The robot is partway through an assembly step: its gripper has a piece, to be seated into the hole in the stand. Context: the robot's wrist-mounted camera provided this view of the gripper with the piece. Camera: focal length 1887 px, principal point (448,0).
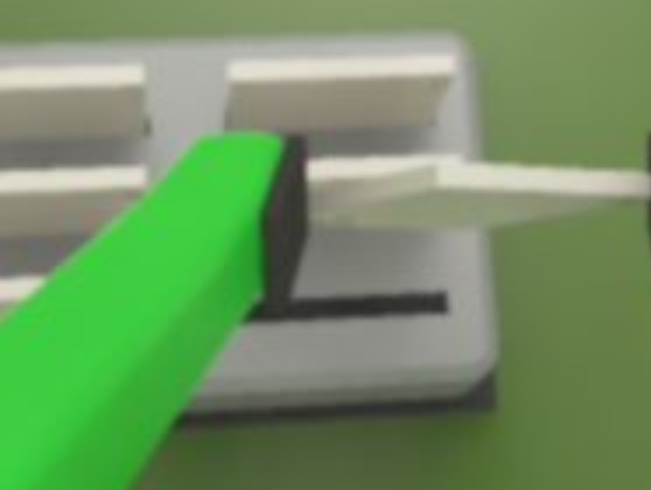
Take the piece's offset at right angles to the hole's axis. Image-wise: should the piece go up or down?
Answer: Down
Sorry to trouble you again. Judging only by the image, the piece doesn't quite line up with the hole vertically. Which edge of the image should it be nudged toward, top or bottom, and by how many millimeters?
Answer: Bottom, 5 mm
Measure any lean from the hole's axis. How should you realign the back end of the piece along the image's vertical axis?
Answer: Tilt it up
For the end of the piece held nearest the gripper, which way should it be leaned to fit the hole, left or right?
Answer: left
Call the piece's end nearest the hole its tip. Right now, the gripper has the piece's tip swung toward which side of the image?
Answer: Left
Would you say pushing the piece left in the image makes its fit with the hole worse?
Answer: No
